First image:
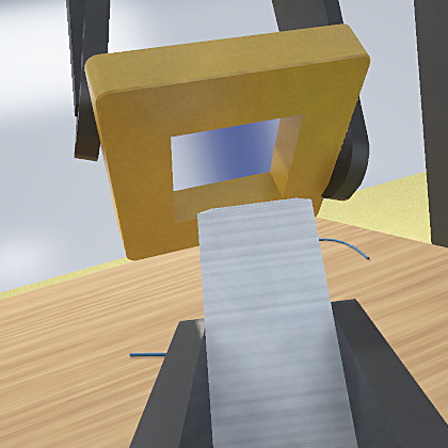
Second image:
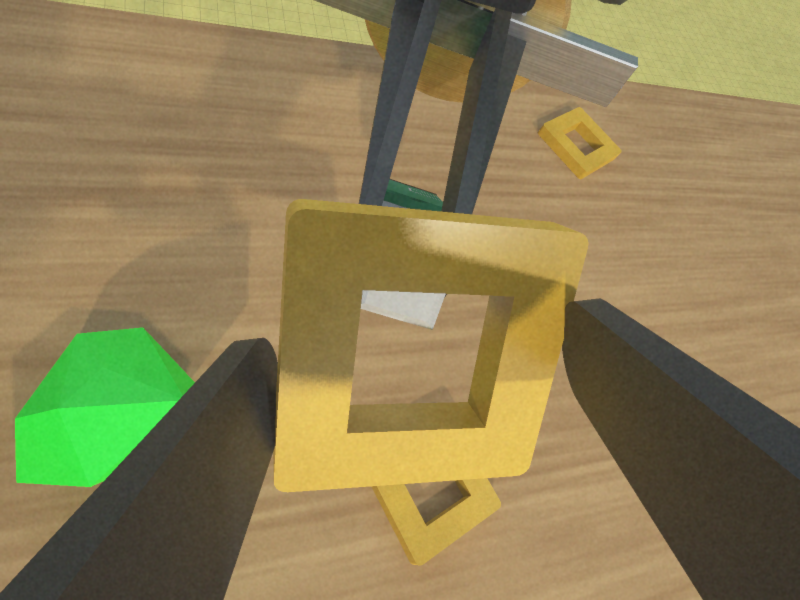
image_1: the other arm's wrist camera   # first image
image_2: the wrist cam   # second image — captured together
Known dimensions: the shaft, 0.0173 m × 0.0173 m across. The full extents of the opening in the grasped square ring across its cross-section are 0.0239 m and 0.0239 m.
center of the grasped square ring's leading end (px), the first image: [234, 172]
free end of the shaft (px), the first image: [256, 226]
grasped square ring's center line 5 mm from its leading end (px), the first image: [226, 153]
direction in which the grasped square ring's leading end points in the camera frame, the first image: [0.35, 0.84, -0.42]
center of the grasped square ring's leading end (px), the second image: [415, 343]
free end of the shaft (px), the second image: [406, 282]
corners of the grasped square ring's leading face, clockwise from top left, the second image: [286, 197], [562, 222], [507, 447], [272, 460]
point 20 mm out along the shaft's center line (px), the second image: [410, 315]
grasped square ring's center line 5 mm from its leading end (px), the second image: [424, 356]
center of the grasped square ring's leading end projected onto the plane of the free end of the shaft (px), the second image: [411, 312]
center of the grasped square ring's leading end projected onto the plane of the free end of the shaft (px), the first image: [242, 245]
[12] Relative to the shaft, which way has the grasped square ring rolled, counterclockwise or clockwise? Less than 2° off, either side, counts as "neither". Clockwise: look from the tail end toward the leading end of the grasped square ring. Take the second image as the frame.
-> counterclockwise
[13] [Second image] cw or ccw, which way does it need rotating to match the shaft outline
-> cw
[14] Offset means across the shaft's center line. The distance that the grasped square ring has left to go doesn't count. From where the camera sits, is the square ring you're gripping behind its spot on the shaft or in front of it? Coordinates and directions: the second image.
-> Behind
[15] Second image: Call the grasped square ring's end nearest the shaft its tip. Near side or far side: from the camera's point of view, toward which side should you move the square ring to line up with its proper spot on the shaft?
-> Near side
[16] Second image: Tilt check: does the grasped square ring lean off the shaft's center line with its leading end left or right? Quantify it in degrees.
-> left, 13°
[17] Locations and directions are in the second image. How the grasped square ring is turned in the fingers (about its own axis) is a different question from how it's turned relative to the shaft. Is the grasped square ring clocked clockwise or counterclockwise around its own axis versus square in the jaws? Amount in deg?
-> clockwise, 15°
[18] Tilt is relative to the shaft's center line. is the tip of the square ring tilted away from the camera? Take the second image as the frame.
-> no
